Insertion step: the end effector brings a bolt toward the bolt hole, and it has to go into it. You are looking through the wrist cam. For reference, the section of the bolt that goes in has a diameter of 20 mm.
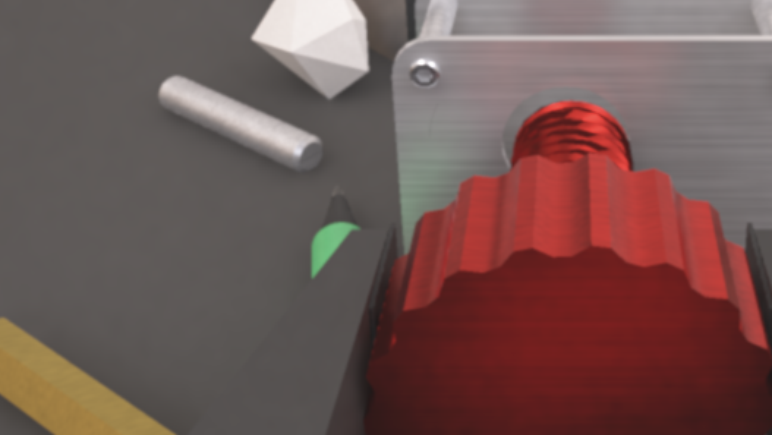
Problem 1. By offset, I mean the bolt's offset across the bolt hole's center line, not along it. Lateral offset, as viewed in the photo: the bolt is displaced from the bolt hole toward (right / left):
Right
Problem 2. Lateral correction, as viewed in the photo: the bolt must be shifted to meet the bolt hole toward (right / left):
Left
